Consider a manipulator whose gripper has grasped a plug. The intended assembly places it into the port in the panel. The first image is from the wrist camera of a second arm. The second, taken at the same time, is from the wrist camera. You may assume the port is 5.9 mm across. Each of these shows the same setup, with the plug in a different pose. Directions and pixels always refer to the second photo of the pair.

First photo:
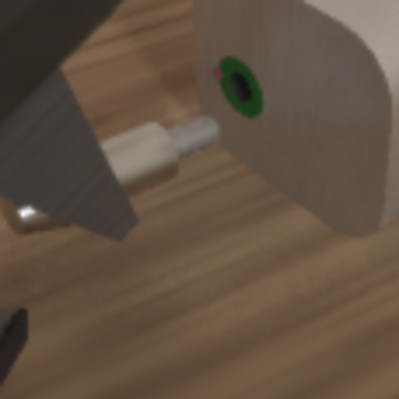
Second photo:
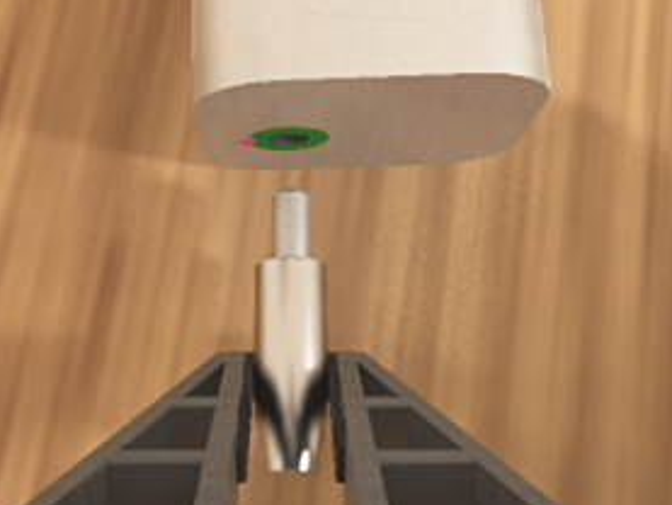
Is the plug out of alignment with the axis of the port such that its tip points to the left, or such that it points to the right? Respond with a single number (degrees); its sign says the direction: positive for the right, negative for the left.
2.2
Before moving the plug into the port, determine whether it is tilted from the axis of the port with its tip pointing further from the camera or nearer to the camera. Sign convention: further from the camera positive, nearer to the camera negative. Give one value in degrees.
4.9
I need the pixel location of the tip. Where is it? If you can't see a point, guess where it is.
[291, 192]

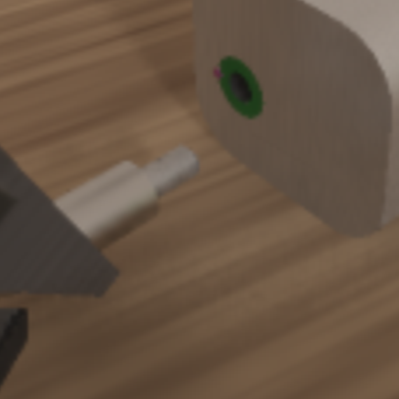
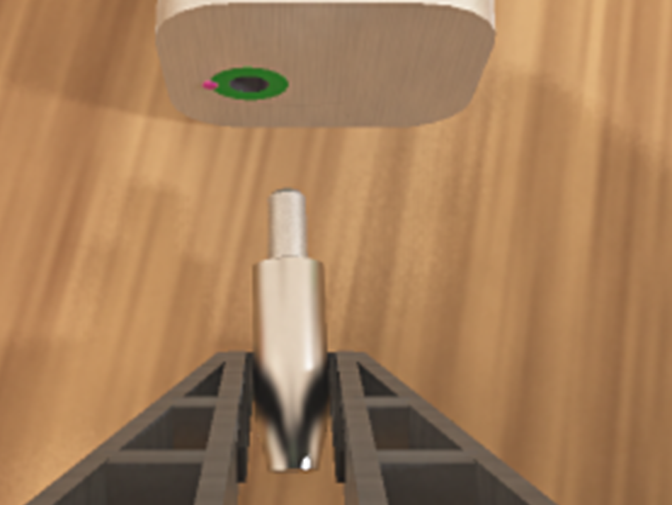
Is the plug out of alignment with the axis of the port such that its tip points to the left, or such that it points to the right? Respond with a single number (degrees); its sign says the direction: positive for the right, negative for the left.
-1.5
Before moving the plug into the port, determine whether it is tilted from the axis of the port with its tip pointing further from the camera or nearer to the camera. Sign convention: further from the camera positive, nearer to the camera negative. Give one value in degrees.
0.8
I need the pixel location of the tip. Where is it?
[286, 192]

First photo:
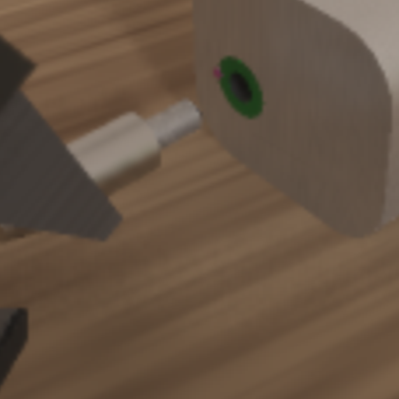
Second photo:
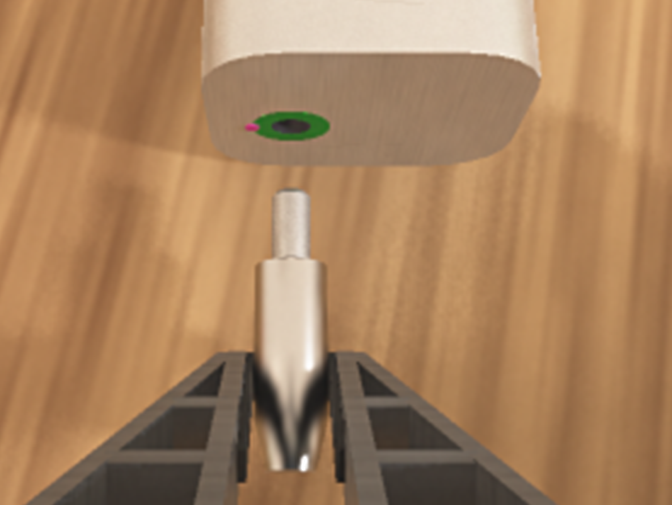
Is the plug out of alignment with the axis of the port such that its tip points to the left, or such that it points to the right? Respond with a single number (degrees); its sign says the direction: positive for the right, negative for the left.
0.0
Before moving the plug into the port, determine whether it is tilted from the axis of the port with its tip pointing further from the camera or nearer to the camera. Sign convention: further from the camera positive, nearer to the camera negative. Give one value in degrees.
0.0
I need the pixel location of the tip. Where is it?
[291, 192]
